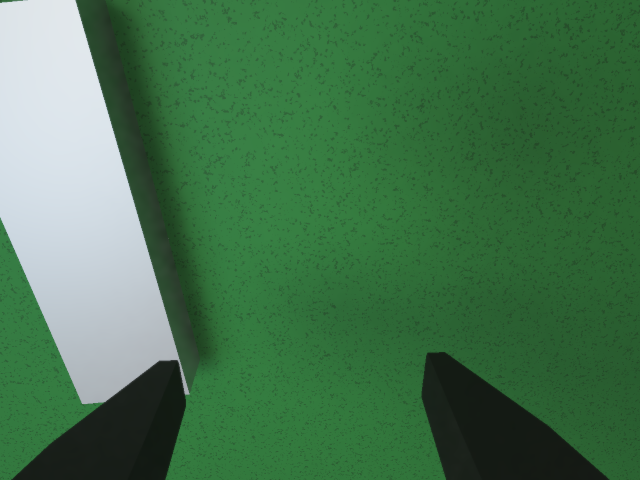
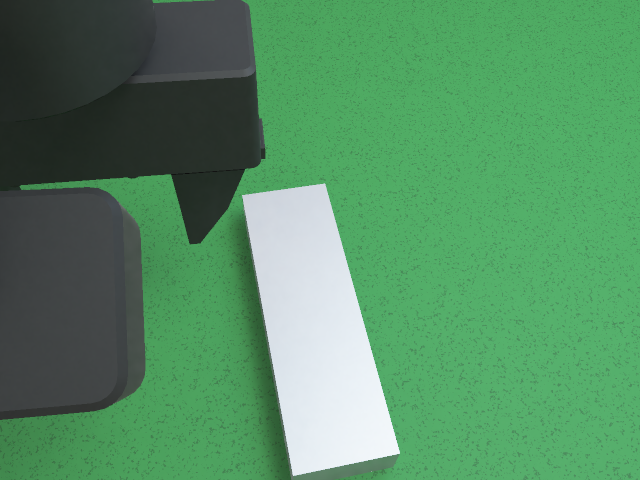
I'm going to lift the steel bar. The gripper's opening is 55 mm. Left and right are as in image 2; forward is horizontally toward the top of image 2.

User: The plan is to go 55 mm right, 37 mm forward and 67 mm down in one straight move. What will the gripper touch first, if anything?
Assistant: The steel bar
